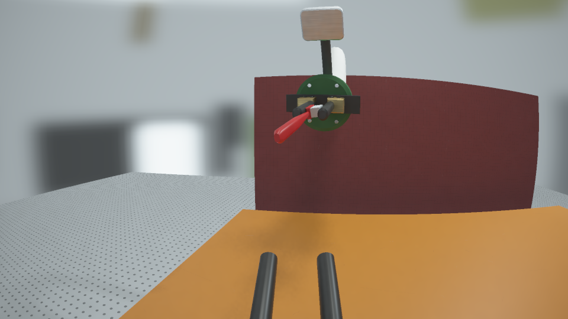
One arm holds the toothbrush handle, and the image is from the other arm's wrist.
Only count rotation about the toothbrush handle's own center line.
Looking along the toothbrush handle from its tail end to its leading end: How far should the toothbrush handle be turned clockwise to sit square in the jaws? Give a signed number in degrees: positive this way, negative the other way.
-7.8
